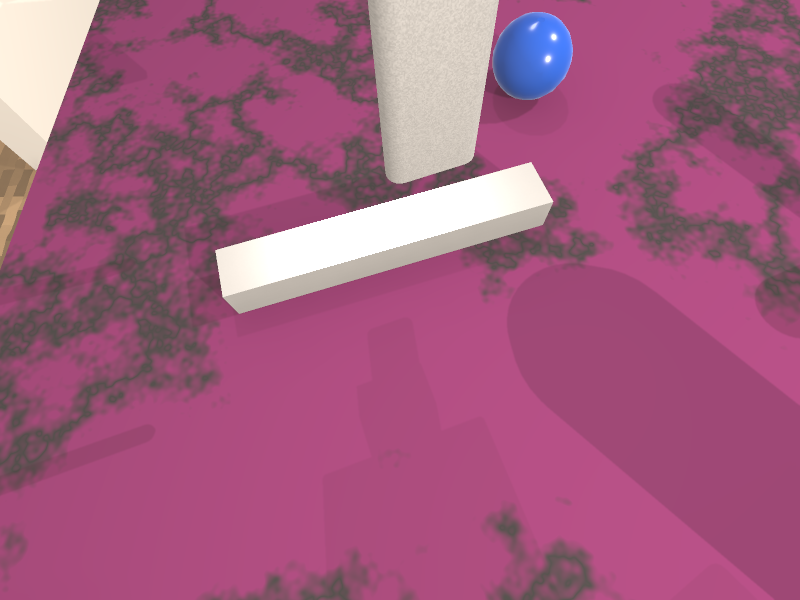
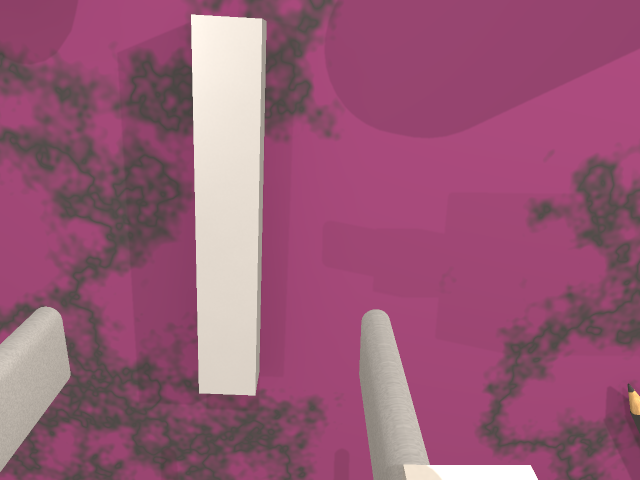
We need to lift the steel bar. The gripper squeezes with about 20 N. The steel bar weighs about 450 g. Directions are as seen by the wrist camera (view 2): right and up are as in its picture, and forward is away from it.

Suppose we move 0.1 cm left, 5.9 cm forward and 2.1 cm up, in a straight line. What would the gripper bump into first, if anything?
Nothing

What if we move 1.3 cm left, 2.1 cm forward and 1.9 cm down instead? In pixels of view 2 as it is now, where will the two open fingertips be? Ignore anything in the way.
(56, 401) and (303, 402)
